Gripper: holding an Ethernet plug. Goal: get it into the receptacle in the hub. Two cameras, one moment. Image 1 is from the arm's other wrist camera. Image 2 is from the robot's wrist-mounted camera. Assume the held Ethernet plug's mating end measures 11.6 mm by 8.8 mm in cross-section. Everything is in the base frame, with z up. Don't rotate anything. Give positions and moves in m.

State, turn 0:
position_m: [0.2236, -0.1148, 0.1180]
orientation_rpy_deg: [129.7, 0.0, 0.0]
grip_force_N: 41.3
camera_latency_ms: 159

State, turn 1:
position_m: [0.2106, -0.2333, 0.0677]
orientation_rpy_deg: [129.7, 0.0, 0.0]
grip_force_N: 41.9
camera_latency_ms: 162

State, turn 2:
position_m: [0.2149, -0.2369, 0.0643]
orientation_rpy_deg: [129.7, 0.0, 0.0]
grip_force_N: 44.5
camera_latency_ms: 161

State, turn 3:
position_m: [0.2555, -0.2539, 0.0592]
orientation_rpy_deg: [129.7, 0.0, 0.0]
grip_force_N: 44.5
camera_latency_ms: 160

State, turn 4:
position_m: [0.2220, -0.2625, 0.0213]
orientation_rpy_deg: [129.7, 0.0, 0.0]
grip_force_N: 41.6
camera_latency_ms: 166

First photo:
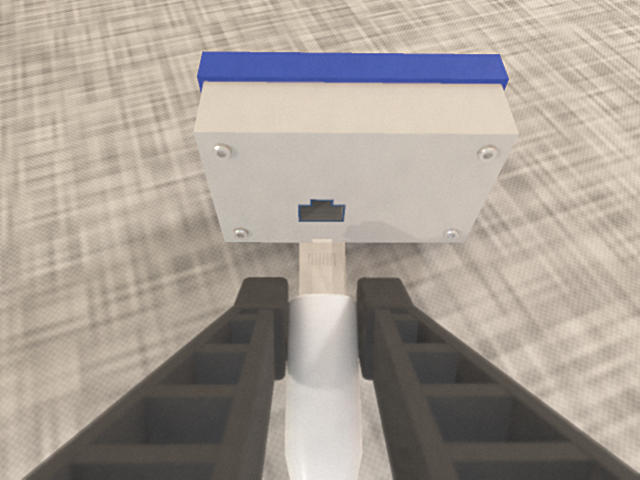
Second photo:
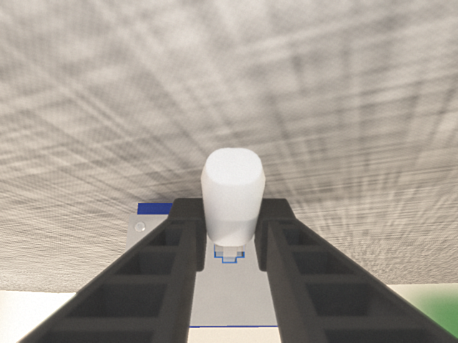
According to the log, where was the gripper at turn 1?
[0.2106, -0.2333, 0.0677]
